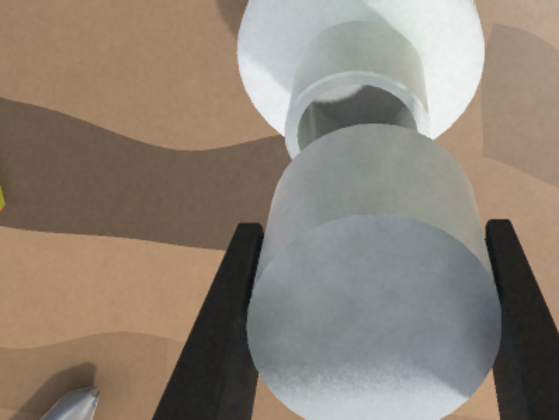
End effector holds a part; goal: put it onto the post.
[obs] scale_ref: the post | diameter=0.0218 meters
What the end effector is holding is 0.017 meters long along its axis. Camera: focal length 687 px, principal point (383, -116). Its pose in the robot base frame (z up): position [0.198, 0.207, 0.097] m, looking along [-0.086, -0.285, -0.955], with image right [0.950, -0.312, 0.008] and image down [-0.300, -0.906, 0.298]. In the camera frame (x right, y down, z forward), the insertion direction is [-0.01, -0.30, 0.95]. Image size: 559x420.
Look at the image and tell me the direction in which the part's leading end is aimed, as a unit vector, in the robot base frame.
[-0.05, -0.11, -0.99]

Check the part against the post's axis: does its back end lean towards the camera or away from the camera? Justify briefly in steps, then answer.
Leading end at (374, 216)
10 mm back along its center line: (374, 275)
If it were straight, that would be at (373, 284)
The difference has a component of 8.5 px towards the camera
At about 6.97 px/mm, that's 8.5 / 6.97 = 1.2 mm
Its back end leans asin(1.2 / 10) = 7° that way, so its leading end points away from the camera
Final answer: towards

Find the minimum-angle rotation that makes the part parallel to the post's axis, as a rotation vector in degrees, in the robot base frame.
[6, -3, 0]

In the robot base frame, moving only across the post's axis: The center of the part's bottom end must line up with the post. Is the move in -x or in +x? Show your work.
Move right ≈ -2.5 mm, along [0.94, -0.34, 0.00]
Move away from the camera ≈ -0.2 mm, along [-0.34, -0.94, 0.00]
x: -2.5 × 0.94 + -0.2 × -0.34 = -2.3 mm
Final answer: -x

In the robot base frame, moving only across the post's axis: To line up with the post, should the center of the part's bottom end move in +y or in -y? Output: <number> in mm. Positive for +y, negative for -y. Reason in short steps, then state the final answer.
Move right ≈ -2.5 mm, along [0.94, -0.34, 0.00]
Move away from the camera ≈ -0.2 mm, along [-0.34, -0.94, 0.00]
y: -2.5 × -0.34 + -0.2 × -0.94 = 1.0 mm
Final answer: 1.0

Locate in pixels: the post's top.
(357, 136)

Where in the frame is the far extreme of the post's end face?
(356, 194)

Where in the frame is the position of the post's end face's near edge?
(358, 75)

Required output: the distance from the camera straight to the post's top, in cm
10.8 cm

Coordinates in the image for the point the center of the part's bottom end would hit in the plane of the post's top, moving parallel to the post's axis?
(374, 137)
